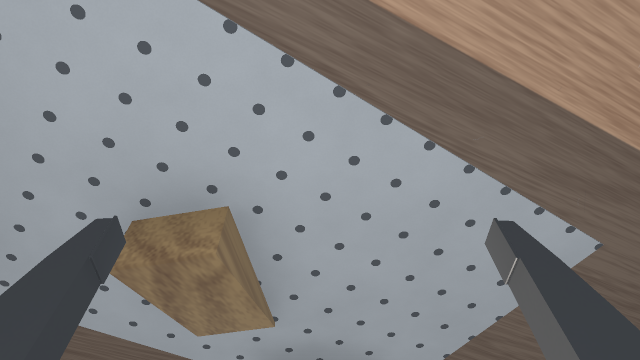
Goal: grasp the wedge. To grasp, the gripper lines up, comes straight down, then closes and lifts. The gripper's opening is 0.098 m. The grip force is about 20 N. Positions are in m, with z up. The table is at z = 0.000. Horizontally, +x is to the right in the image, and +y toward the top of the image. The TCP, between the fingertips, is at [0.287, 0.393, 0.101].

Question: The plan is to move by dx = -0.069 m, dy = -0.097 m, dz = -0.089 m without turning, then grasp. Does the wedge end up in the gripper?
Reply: Yes

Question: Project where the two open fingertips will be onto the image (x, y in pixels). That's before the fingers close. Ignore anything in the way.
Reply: [109, 252] and [278, 253]

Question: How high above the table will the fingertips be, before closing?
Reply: 0.012 m
